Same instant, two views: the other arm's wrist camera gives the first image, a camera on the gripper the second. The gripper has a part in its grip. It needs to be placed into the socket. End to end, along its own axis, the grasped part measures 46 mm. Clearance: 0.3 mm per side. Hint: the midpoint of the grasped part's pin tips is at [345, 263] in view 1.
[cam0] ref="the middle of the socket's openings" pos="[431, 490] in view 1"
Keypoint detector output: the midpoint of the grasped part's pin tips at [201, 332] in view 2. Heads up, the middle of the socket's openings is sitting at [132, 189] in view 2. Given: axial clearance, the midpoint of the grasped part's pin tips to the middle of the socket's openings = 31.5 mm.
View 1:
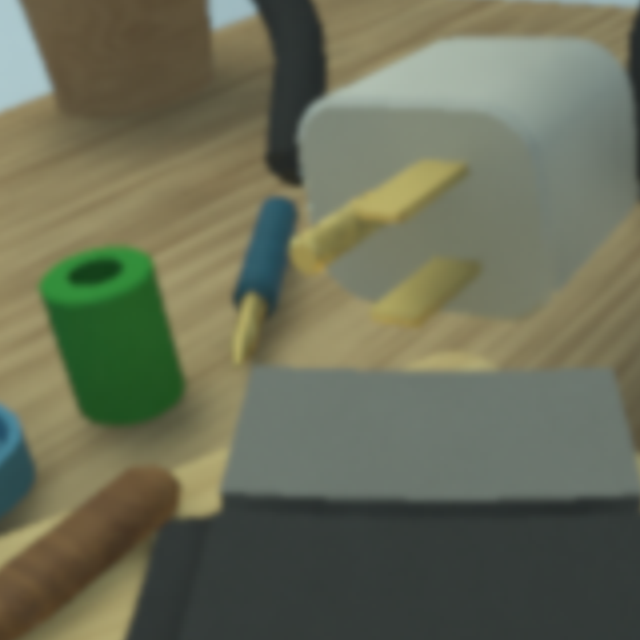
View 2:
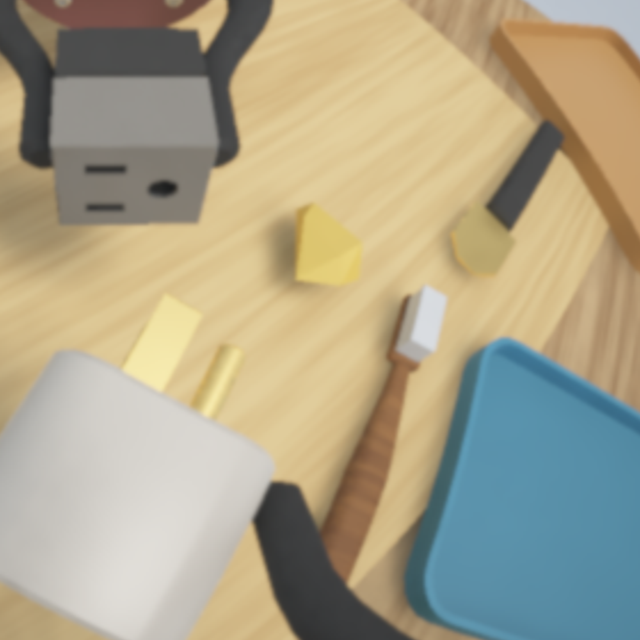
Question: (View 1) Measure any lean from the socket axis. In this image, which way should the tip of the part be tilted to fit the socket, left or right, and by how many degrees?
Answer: Right, 29 degrees
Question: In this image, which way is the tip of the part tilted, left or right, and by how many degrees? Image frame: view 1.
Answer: Left, 29 degrees
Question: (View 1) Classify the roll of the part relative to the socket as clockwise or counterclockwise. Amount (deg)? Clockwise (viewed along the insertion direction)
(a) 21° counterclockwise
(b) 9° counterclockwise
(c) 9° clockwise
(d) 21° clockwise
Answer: c
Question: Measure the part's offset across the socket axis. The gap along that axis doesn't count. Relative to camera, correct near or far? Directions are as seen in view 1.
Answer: Far
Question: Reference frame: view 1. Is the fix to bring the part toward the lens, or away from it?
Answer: Away from the lens, 5.1 mm.
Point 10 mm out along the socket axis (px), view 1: [432, 423]
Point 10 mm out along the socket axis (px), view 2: [134, 234]
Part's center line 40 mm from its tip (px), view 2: [72, 560]
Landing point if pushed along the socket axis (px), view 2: [186, 170]
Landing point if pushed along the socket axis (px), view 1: [318, 437]
